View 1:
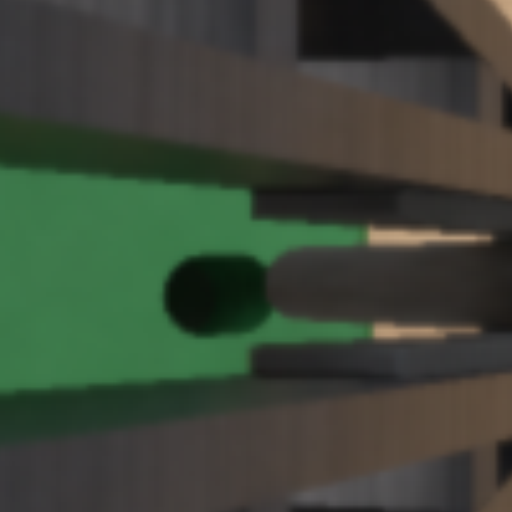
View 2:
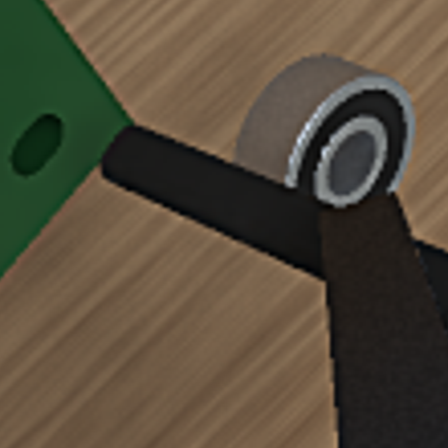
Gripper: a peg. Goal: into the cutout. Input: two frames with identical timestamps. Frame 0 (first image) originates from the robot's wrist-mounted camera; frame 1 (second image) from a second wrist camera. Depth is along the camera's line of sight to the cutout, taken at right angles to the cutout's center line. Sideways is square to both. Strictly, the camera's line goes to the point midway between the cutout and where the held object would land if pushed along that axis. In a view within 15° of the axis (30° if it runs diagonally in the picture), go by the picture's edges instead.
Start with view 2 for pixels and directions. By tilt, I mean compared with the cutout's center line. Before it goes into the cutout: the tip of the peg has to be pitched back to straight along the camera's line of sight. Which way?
Away from the lens

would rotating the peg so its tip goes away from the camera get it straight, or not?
yes

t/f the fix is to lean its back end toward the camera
true

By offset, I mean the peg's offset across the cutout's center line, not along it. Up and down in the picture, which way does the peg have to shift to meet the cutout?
Down

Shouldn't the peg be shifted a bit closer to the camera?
Yes

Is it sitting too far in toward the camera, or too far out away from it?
Too far out away from it

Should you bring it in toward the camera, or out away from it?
In toward the camera

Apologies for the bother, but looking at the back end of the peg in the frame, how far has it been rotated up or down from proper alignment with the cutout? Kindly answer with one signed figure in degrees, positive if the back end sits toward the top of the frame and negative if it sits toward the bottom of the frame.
+3°

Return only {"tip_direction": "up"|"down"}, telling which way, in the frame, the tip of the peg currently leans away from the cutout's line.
{"tip_direction": "down"}
